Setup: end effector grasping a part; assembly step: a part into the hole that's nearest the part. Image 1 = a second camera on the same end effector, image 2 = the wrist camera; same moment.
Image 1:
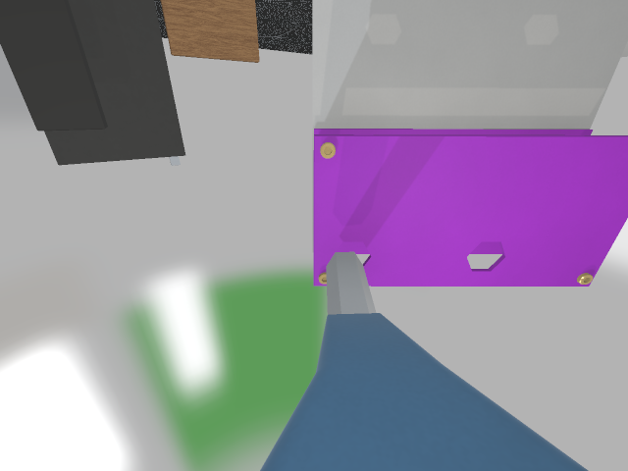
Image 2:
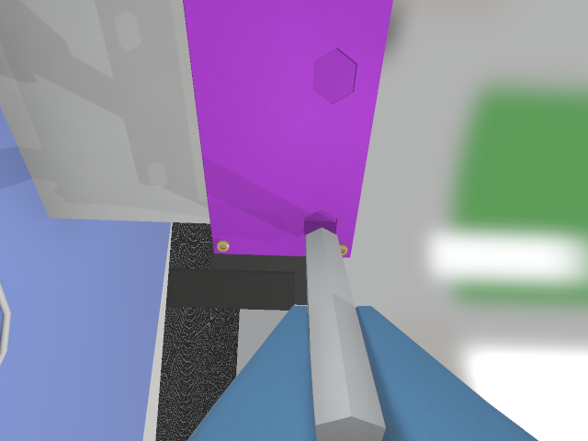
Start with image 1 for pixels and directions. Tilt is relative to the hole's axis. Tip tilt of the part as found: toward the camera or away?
As found, the tip is tilted 2° away from the camera.
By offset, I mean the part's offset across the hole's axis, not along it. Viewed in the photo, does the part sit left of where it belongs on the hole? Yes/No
Yes
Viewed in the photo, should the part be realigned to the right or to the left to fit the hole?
Right
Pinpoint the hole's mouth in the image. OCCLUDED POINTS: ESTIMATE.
(351, 256)
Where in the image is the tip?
(344, 266)
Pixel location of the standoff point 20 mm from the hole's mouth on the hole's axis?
(358, 282)
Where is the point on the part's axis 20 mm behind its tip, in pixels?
(348, 294)
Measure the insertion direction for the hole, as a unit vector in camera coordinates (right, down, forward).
[0.00, -0.44, 0.90]
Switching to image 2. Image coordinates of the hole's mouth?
(320, 226)
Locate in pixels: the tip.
(321, 242)
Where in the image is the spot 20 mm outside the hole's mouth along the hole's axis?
(324, 248)
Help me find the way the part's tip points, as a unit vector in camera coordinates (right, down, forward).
[0.03, -0.46, 0.89]
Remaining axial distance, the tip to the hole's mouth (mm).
8.2 mm
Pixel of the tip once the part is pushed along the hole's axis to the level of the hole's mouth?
(319, 234)
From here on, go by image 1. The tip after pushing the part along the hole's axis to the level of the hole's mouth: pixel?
(342, 256)
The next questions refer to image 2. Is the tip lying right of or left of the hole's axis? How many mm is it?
1.1 mm left
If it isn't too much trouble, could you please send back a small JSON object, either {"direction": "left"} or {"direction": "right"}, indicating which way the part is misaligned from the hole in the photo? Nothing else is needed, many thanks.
{"direction": "left"}
